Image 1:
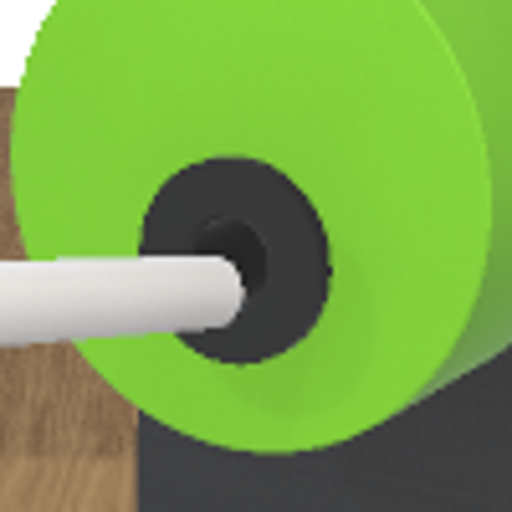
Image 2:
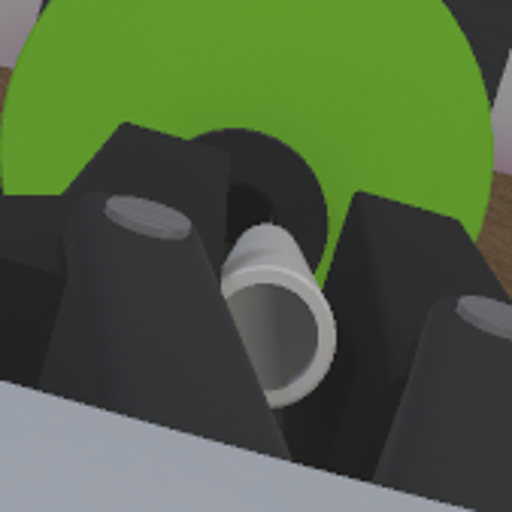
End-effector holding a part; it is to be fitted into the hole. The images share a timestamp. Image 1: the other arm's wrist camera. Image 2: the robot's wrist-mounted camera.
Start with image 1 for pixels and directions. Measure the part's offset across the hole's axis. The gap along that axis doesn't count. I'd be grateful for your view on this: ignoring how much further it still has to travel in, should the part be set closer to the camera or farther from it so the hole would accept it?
farther

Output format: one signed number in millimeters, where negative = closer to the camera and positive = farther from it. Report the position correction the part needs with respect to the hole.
3.9

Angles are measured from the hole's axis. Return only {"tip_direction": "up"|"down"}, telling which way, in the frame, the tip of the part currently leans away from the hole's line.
{"tip_direction": "down"}
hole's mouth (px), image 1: (227, 262)
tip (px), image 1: (211, 291)
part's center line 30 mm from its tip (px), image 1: (46, 301)
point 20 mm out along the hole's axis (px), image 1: (135, 298)
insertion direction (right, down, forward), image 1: [0.47, -0.19, 0.86]
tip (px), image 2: (266, 257)
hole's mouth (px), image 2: (233, 225)
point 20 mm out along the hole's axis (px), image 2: (231, 259)
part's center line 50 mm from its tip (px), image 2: (265, 278)
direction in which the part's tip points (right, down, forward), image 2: [0.01, 0.00, 1.00]
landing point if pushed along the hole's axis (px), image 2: (266, 238)
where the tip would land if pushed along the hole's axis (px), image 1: (261, 271)
